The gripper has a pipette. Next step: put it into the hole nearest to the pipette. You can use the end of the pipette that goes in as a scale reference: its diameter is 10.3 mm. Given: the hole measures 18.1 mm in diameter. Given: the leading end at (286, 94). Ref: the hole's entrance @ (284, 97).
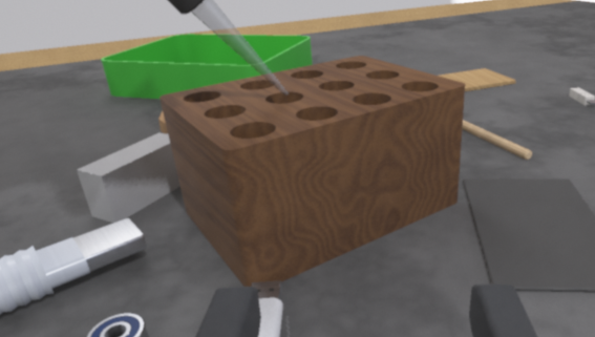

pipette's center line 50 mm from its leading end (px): (207, 10)
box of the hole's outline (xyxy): [265, 92, 303, 103]
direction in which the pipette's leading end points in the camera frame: [0.55, 0.57, 0.61]
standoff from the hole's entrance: 2.2 mm
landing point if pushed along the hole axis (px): (286, 98)
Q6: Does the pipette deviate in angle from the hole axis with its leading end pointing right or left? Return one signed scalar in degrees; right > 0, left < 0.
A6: 34.0
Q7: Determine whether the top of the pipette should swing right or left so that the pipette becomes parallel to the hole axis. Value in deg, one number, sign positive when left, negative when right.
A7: -34.0
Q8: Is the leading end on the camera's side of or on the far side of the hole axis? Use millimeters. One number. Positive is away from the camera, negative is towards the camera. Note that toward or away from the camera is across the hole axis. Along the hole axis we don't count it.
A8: -2.0
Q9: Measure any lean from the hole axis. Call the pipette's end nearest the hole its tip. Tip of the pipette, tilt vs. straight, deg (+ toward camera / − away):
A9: -14.0°
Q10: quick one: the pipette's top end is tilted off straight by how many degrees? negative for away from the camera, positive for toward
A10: +14.0°
